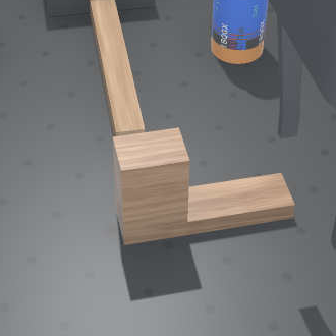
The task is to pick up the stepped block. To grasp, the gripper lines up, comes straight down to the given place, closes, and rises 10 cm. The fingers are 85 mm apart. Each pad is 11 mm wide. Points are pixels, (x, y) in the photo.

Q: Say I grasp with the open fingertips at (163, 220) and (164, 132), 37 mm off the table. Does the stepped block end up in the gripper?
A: Yes.
